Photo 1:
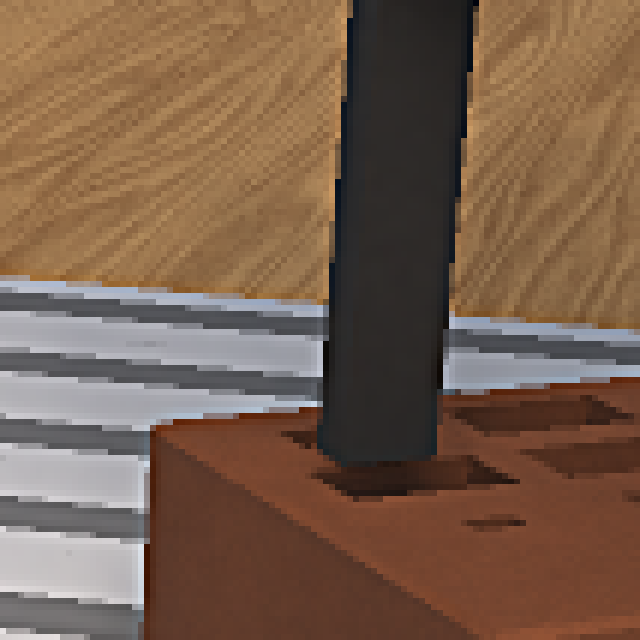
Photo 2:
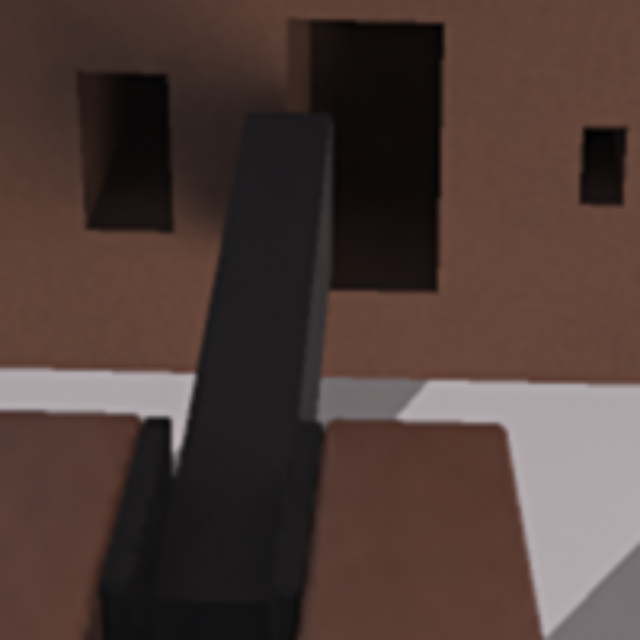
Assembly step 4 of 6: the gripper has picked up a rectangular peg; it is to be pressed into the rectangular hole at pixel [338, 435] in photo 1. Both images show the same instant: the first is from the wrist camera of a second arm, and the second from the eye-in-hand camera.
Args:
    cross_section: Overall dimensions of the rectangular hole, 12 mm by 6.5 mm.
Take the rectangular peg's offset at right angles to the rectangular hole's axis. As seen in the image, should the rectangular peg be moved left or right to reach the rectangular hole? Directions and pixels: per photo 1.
Left
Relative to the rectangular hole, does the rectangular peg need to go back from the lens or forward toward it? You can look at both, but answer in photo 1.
Back from the lens, 11.3 mm.
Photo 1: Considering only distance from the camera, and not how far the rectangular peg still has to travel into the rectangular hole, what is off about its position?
It is too close to the camera
